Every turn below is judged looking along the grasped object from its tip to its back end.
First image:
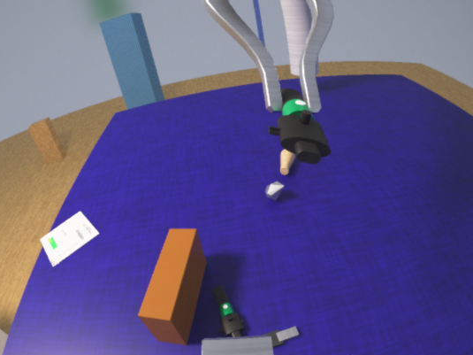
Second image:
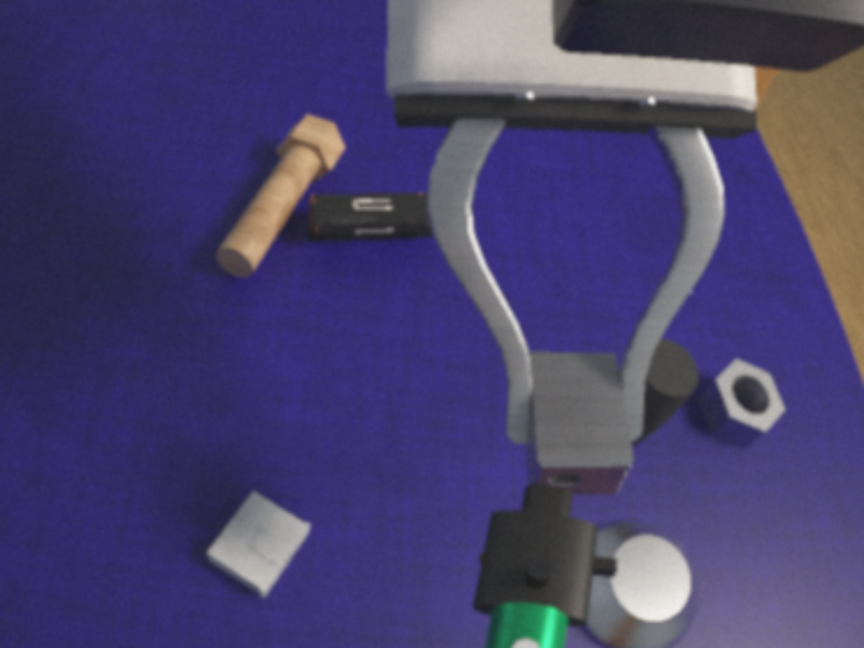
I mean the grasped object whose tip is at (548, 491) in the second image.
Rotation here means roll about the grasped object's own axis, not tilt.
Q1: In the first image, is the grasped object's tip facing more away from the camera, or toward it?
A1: Toward
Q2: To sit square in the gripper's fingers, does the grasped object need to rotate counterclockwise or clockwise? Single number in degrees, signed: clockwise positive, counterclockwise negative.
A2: -3
